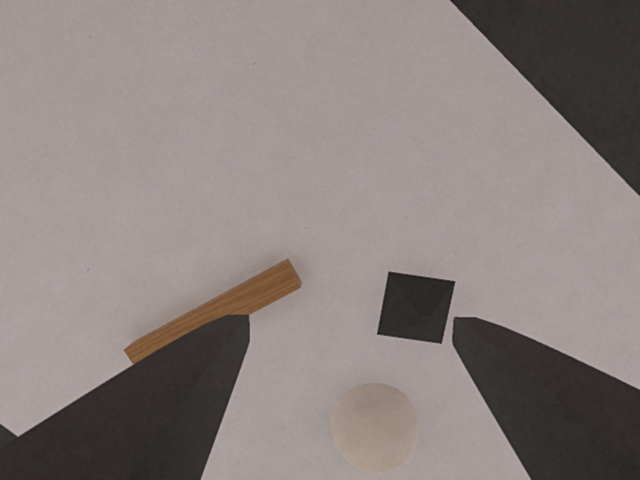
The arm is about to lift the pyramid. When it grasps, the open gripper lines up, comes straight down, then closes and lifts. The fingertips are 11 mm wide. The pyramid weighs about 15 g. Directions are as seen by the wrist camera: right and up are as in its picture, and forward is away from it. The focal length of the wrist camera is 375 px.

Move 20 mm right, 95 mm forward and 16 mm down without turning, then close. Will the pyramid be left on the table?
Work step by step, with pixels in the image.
Open fingertips: [308, 317] and [430, 319]
Their height above the table: 13 mm
Way in: a finger hits the pyramid at [433, 315].
Answer: Yes.
